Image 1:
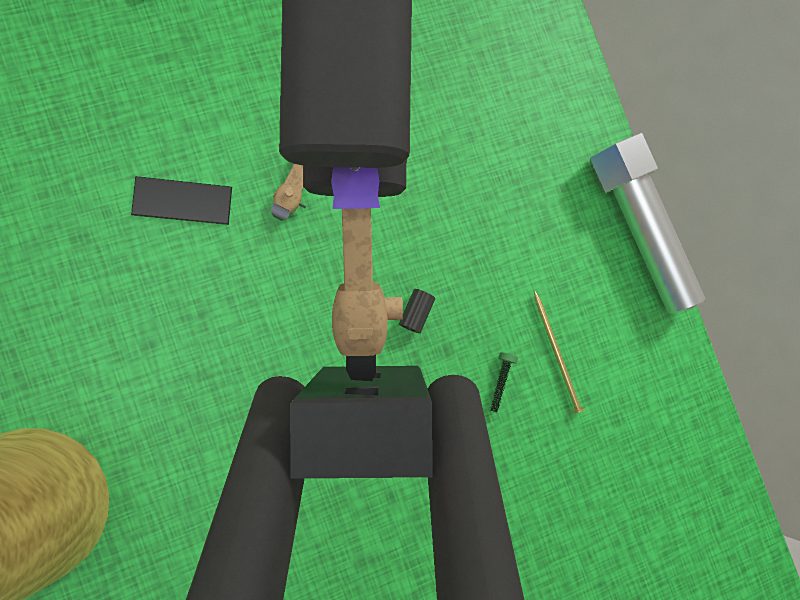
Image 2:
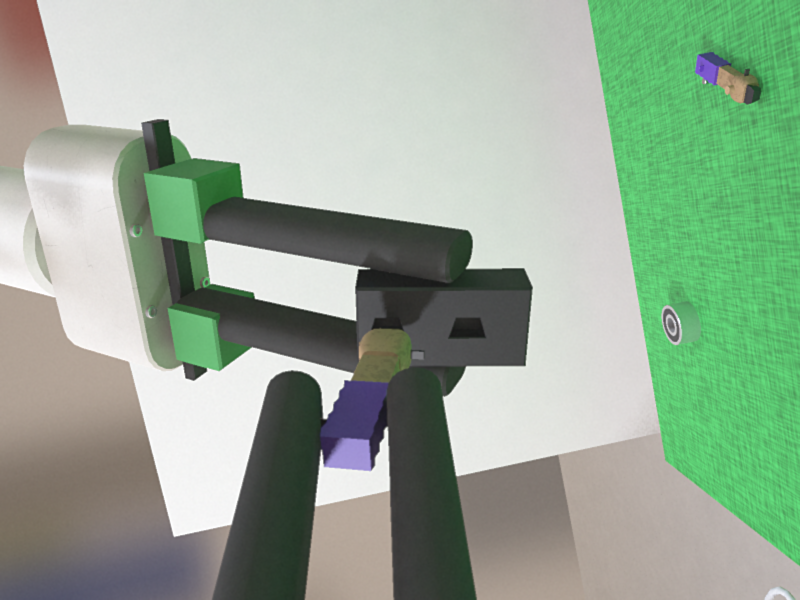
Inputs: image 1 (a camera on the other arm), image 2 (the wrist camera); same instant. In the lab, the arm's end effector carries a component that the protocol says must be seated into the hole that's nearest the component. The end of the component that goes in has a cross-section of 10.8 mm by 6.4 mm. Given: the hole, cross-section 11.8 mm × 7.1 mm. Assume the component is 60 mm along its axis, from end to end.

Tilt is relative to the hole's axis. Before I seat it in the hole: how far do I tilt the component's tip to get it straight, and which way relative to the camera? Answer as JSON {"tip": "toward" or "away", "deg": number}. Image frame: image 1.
{"tip": "toward", "deg": 9.7}
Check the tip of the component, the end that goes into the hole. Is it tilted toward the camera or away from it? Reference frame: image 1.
Away from it
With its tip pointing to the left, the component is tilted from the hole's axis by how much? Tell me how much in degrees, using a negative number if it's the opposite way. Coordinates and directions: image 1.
-1.1
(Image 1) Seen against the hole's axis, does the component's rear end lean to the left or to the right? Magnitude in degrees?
left, 1.1°
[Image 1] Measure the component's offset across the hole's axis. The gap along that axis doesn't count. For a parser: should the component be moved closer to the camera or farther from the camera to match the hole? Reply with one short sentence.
It should be moved closer to the camera.
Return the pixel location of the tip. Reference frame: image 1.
[361, 376]
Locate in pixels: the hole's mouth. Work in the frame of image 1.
[361, 390]
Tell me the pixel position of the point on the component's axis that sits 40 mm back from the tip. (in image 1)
[356, 191]
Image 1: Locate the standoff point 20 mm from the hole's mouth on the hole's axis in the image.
[360, 298]
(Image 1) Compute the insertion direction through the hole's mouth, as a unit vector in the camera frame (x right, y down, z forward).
[0.01, 1.00, 0.01]
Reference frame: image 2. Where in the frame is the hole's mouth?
[387, 328]
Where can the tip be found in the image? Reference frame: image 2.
[393, 332]
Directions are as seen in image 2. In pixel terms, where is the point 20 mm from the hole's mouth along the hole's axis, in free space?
[385, 360]
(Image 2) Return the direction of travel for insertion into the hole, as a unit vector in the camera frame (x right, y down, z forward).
[0.01, -0.42, 0.91]
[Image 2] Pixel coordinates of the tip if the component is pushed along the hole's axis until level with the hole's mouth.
[393, 328]
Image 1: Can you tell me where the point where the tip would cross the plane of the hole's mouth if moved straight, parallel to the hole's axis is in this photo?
[361, 389]
